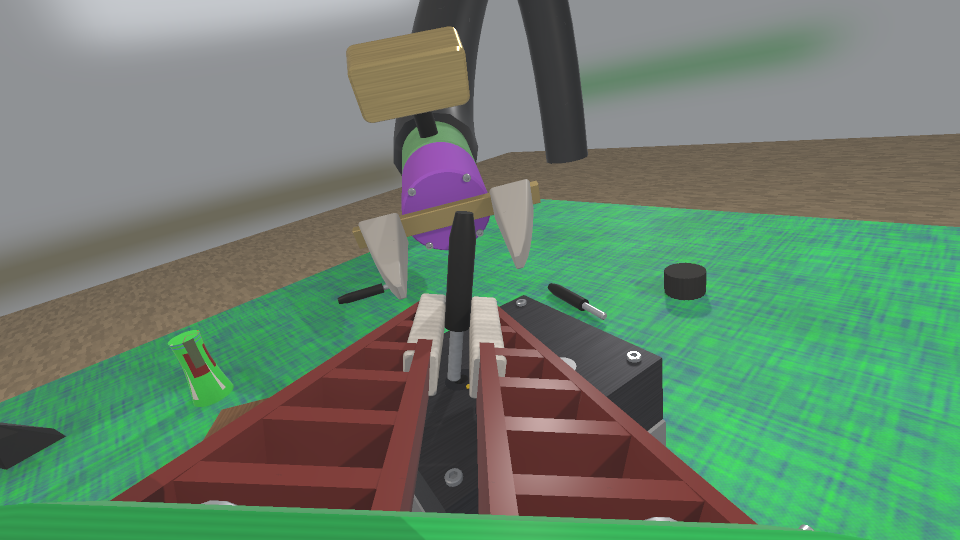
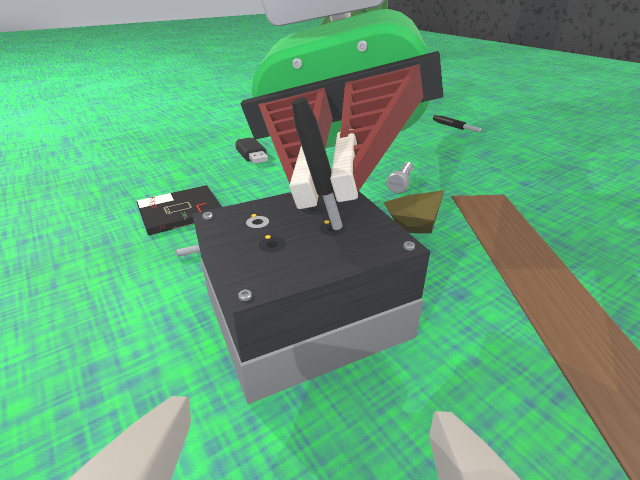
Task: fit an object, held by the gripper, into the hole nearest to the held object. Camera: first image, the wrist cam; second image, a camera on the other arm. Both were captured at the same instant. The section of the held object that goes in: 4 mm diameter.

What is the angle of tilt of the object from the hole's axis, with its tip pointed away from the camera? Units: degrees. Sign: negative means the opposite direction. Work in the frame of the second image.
4
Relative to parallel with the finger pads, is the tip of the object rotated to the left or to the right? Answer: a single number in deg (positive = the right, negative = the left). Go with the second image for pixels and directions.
0
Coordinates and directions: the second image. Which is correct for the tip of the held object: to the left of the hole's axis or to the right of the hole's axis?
right
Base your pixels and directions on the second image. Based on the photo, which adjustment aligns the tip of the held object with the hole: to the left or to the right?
left
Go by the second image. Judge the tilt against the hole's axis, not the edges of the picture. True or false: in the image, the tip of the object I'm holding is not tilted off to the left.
True
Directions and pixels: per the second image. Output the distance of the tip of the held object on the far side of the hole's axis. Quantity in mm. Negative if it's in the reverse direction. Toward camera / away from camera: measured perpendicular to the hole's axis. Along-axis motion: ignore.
0
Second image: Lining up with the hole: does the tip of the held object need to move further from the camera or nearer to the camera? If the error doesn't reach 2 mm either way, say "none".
none
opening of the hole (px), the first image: [461, 379]
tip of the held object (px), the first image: [453, 379]
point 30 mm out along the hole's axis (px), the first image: [440, 293]
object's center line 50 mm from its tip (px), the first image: [463, 220]
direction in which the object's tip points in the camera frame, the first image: [-0.07, 0.95, 0.30]
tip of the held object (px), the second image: [338, 227]
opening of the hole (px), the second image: [332, 228]
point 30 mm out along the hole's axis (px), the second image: [333, 157]
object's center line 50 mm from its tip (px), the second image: [301, 107]
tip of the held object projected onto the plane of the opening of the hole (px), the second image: [338, 229]
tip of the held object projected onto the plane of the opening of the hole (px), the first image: [454, 380]
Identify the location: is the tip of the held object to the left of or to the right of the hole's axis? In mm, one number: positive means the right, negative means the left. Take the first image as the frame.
-2
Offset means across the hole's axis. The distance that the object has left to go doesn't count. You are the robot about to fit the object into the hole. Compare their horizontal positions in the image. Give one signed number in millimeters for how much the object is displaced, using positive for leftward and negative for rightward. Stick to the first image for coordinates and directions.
+2 mm
